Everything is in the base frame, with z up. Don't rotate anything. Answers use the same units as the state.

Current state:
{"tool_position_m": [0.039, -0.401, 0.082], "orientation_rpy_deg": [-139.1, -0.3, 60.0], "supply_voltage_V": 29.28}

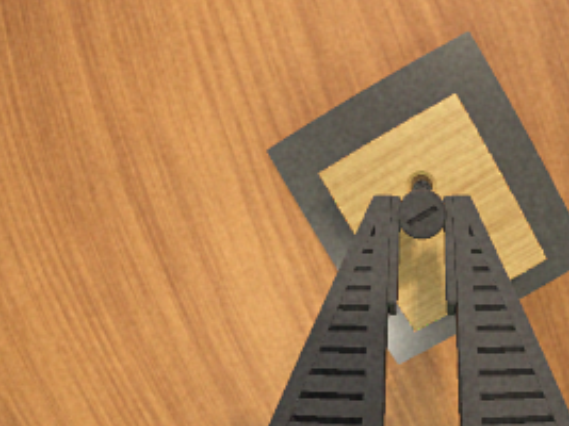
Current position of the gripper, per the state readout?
[0.039, -0.401, 0.082]
